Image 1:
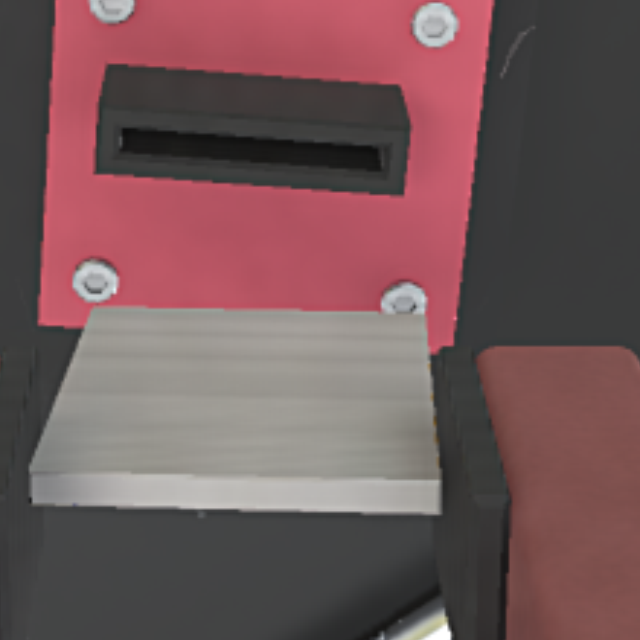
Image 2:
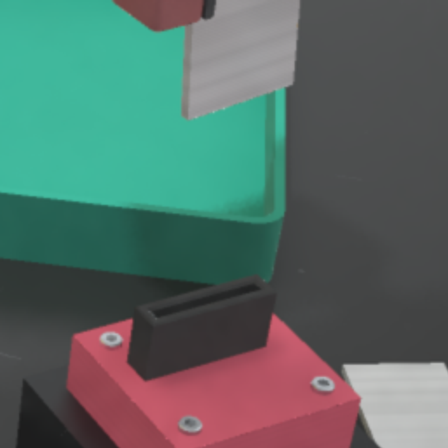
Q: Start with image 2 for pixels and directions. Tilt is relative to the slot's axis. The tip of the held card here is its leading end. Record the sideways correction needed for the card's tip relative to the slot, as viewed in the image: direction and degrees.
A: Left, 5.4°

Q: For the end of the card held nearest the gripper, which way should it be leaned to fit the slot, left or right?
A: right

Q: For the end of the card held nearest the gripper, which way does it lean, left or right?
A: left

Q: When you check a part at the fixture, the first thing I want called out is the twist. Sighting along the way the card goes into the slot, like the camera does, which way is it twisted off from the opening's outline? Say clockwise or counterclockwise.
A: counterclockwise

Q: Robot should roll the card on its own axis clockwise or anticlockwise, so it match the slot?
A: clockwise

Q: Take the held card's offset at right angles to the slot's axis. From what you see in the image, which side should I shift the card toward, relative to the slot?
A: The right

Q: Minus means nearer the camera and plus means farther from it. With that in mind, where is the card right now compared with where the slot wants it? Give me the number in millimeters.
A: +1 mm

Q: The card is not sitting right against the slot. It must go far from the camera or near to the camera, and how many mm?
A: Near to the camera, by 1 mm.

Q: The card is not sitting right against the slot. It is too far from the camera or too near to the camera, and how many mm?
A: Too far from the camera, by 1 mm.
